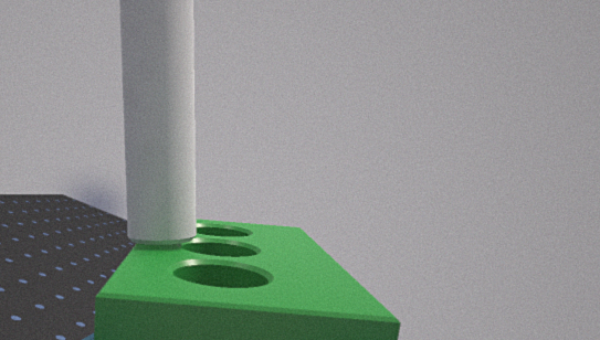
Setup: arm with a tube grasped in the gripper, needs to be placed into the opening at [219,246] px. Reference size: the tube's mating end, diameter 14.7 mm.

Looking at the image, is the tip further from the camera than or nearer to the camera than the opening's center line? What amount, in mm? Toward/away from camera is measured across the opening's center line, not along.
1 mm nearer
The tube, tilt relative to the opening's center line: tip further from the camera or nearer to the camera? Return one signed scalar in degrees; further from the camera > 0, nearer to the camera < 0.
-2
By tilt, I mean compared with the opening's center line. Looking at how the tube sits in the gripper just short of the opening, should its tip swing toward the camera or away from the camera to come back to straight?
Its tip should swing 2° away from the camera.
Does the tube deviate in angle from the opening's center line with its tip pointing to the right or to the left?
right
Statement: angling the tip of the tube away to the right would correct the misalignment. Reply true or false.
false
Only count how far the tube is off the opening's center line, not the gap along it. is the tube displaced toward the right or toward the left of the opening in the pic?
toward the left
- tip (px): (162, 239)
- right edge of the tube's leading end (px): (192, 239)
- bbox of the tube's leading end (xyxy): [131, 235, 192, 244]
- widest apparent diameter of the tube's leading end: 61 px
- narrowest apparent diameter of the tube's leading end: 10 px
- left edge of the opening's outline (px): (180, 243)
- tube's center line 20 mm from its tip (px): (160, 145)
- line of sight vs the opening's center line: 78 degrees
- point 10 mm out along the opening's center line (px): (223, 201)
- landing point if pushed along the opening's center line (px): (161, 243)
